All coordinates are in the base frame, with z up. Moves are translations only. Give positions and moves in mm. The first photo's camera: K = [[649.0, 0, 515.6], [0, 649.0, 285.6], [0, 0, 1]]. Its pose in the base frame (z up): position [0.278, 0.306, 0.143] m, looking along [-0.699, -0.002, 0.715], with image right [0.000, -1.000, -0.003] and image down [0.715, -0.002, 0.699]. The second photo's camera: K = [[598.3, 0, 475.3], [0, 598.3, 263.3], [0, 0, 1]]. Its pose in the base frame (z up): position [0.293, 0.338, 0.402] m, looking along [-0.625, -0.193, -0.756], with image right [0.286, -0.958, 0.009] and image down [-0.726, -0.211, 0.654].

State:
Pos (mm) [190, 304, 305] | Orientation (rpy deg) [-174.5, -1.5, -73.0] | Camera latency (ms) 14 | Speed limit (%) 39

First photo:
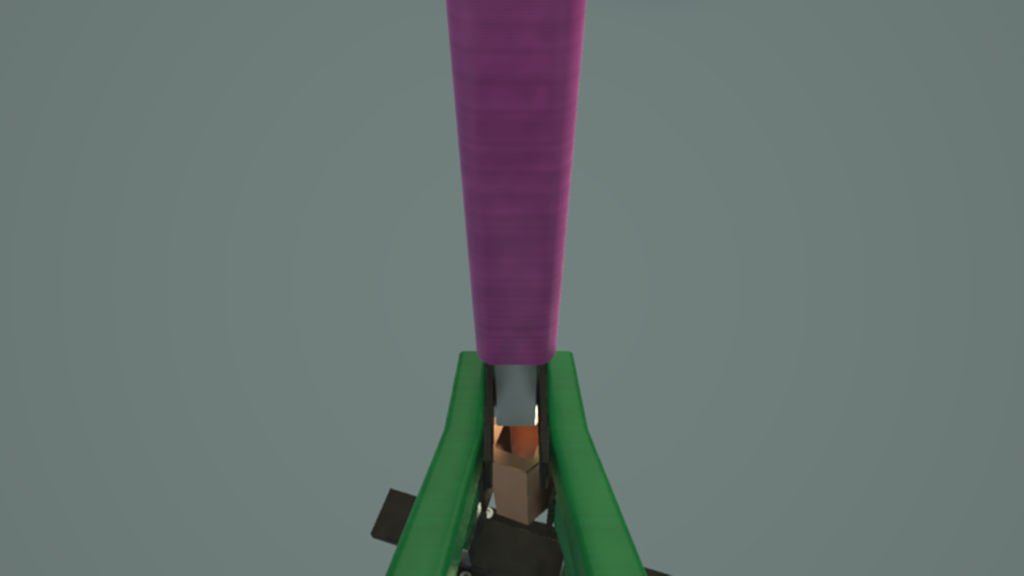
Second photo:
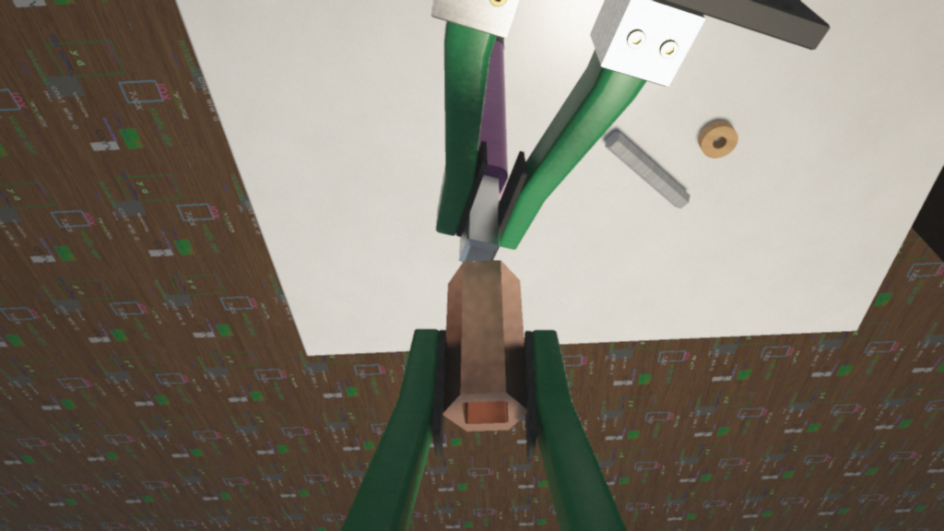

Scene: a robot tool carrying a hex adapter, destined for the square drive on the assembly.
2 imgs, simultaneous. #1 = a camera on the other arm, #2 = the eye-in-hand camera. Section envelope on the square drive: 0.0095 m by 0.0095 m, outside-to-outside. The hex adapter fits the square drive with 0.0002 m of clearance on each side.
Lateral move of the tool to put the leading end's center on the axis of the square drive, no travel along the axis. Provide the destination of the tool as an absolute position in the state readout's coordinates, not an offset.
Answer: [188, 305, 305]
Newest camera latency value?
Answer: 14 ms
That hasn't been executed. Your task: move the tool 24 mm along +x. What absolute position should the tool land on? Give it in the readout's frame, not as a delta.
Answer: [214, 304, 305]
